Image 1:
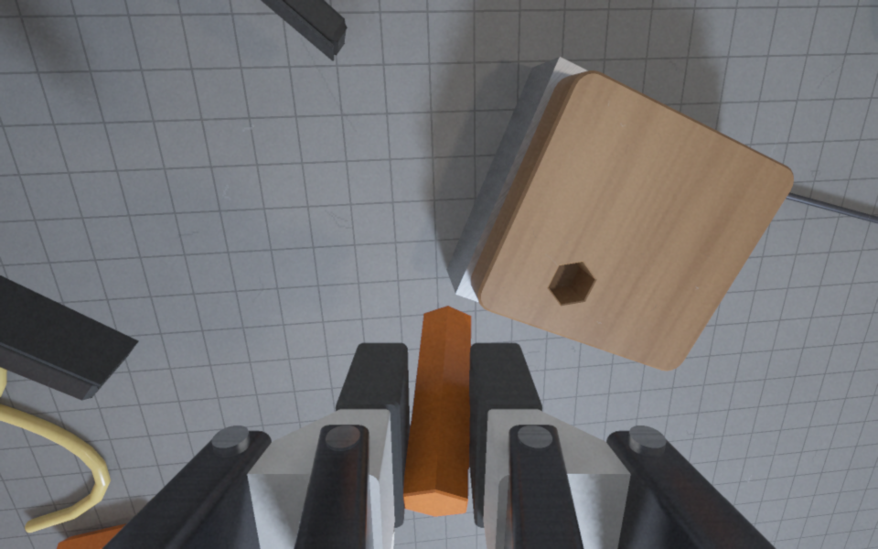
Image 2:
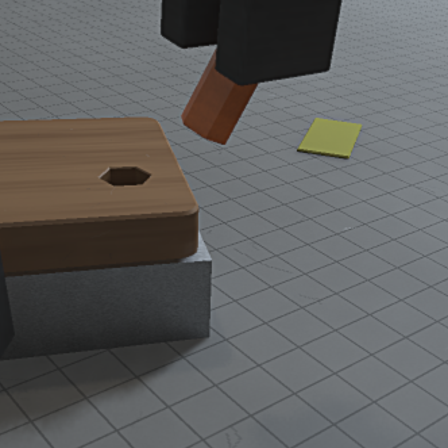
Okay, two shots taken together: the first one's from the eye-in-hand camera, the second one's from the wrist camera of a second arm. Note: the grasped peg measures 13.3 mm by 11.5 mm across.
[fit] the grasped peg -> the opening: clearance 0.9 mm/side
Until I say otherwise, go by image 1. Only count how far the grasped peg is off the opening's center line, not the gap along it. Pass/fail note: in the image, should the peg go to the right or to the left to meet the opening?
To the right
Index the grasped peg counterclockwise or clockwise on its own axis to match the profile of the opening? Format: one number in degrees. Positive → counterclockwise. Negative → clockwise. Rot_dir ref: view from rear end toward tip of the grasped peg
-22
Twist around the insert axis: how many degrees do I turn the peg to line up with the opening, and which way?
22°, clockwise
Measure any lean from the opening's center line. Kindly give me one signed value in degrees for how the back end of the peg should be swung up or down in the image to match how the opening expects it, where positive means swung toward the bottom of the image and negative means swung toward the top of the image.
-25°
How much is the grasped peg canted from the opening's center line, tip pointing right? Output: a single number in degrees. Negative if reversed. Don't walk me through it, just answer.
9
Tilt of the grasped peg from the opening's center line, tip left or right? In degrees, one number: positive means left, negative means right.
-9
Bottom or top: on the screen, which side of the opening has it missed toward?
top
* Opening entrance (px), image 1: (572, 283)
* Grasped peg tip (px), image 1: (447, 322)
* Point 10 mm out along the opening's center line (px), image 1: (585, 295)
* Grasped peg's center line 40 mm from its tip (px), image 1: (435, 493)
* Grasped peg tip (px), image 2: (202, 131)
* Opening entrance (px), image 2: (125, 175)
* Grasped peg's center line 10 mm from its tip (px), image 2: (221, 95)
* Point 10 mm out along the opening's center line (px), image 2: (124, 144)
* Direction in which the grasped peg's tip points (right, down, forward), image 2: [-0.50, 0.80, 0.33]
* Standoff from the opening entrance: 28.6 mm
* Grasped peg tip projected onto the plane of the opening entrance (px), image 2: (200, 235)
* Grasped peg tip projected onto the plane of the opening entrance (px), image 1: (436, 282)
